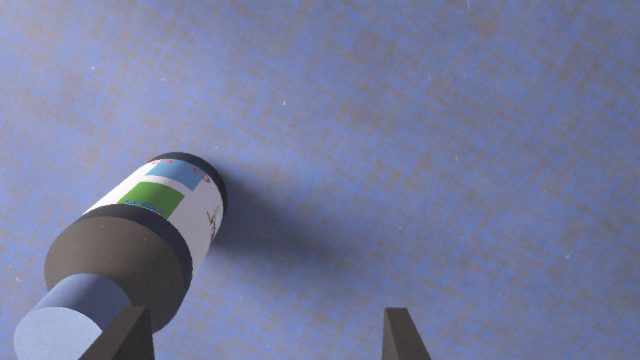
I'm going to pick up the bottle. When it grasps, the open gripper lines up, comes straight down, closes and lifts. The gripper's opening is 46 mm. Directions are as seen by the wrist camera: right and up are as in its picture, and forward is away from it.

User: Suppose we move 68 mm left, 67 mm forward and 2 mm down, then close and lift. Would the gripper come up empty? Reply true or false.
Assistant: false

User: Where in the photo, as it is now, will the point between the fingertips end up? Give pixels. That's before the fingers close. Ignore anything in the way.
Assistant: [85, 280]

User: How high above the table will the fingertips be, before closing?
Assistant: 111 mm
